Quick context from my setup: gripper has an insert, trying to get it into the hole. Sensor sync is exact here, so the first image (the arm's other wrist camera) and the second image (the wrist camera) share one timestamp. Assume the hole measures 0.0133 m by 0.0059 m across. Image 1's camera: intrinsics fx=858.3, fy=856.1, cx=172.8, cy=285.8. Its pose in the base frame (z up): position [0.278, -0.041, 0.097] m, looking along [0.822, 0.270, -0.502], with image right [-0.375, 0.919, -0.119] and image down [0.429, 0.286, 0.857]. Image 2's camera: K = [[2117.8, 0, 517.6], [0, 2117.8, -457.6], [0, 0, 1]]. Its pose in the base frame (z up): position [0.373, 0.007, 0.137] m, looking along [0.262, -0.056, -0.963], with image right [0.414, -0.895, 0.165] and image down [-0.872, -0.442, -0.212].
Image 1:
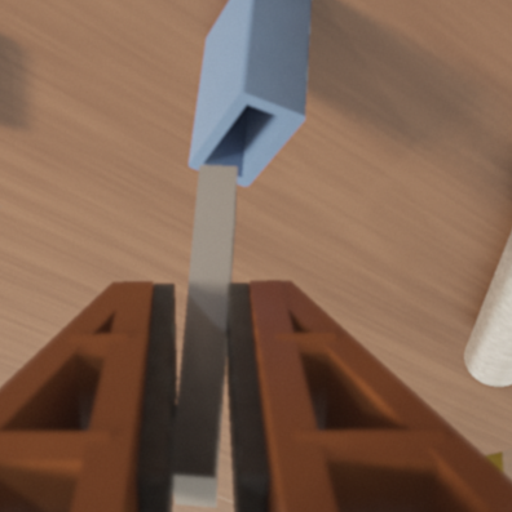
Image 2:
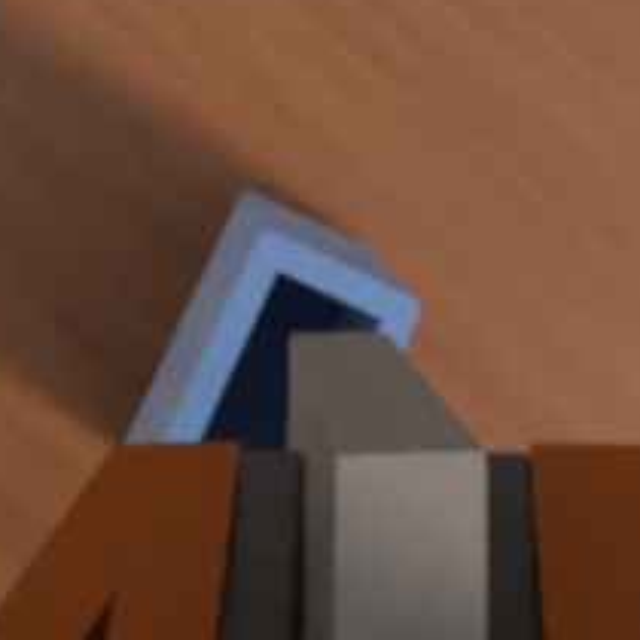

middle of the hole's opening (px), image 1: (244, 142)
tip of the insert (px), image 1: (218, 194)
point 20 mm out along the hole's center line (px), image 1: (231, 274)
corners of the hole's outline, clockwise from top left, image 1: (246, 103), (289, 120), (242, 177), (202, 163)
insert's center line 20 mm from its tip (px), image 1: (206, 341)
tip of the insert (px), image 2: (336, 470)
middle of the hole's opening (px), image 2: (271, 424)
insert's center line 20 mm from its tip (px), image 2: (367, 556)
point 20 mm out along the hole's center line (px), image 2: (297, 517)
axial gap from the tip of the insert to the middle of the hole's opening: 8.8 mm
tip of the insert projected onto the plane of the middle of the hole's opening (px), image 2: (321, 433)
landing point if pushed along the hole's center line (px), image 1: (224, 139)
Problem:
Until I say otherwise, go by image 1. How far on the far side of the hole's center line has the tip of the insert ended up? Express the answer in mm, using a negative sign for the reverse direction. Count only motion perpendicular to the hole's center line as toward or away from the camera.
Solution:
-0.4
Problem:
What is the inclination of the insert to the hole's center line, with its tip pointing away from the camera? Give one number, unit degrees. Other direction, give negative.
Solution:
-3
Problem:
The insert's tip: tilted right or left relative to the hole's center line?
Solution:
left
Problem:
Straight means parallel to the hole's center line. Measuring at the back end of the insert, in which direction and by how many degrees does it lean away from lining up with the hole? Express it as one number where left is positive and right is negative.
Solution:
-2°
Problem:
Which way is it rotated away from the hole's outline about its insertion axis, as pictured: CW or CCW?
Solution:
CCW
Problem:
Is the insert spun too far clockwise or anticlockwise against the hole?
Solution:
anticlockwise
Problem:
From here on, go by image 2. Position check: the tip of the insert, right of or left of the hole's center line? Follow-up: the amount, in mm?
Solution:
right, 2.5 mm
